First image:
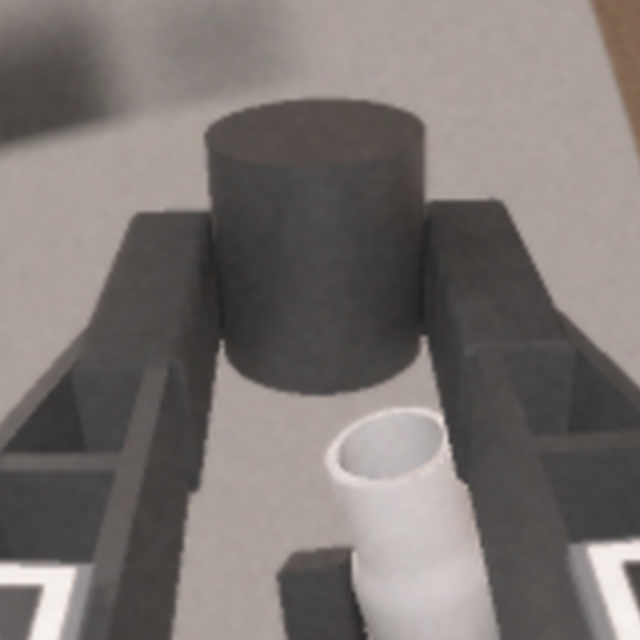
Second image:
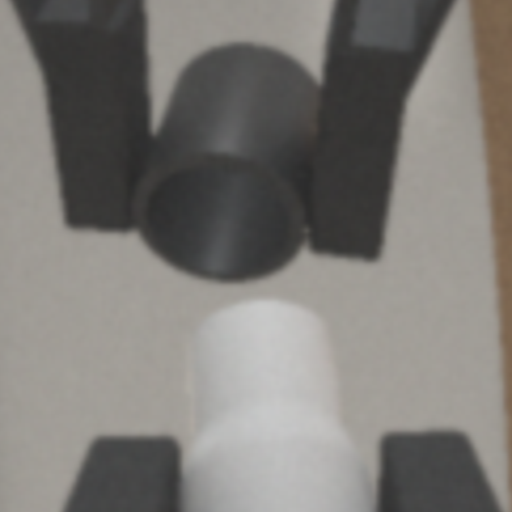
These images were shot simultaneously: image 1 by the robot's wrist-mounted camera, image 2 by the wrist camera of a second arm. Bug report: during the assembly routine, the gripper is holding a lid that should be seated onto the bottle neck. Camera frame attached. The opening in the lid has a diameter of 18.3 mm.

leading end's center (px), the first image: [322, 341]
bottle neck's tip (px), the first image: [390, 444]
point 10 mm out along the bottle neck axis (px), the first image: [371, 378]
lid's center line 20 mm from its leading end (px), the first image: [316, 173]
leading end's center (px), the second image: [217, 222]
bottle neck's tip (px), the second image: [259, 349]
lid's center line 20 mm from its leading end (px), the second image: [243, 128]
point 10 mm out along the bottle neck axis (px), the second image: [253, 289]
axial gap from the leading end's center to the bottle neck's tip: 18 mm
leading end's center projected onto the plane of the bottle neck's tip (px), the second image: [225, 327]
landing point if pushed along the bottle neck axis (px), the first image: [361, 469]
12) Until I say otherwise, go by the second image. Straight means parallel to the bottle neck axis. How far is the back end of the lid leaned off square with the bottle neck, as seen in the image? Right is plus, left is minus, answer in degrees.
13°
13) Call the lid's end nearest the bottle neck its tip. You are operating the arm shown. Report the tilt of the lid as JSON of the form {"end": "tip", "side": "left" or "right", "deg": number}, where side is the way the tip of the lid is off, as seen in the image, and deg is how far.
{"end": "tip", "side": "left", "deg": 13}
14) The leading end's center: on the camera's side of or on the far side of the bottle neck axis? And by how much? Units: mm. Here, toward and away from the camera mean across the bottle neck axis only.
camera's side, 4 mm
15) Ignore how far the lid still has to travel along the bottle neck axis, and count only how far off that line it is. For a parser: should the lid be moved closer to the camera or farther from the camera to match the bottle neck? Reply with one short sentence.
It should be moved farther from the camera.
